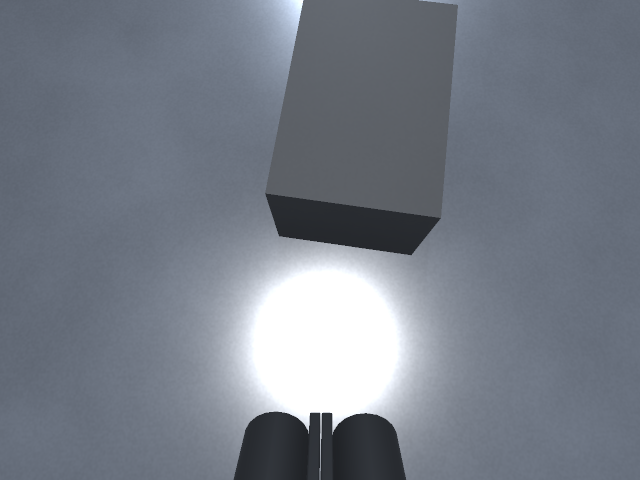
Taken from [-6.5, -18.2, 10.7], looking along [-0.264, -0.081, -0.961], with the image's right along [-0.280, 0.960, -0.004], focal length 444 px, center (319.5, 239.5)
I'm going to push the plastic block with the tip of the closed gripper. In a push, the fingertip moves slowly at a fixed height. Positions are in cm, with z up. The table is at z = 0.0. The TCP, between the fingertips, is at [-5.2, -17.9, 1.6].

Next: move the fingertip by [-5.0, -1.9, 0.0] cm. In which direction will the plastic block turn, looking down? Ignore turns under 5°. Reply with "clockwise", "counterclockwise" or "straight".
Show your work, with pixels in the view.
The push goes from [320, 443] to [301, 182].
In the view, it goes mostly up.
The center of mass is at [361, 129]. Projected to the push's height, it's at [362, 125].
The push's line passes left of the center of mass.
Pushing up, left of the center of mass, turns it clockwise.
Answer: clockwise
